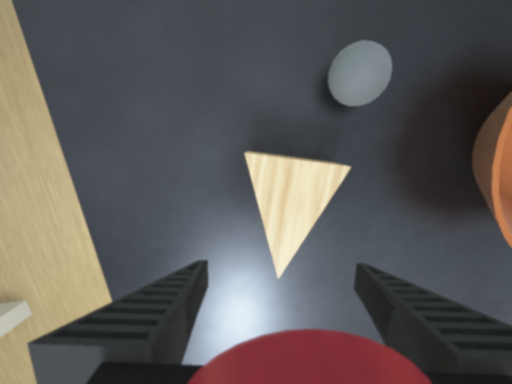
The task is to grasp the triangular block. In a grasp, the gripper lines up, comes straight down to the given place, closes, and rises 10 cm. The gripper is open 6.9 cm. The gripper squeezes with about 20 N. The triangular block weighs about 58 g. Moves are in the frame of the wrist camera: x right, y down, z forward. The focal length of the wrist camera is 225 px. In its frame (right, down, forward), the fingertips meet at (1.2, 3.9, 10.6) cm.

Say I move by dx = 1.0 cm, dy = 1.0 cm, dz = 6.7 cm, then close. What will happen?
It's held firmly, and lifts cleanly.

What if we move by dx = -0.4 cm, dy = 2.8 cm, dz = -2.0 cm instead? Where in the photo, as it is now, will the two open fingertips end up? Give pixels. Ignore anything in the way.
(187, 362) and (367, 367)

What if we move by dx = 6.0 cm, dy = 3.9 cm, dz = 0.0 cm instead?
(334, 354) and (483, 359)

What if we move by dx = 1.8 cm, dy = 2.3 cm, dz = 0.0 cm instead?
(245, 321) and (392, 326)
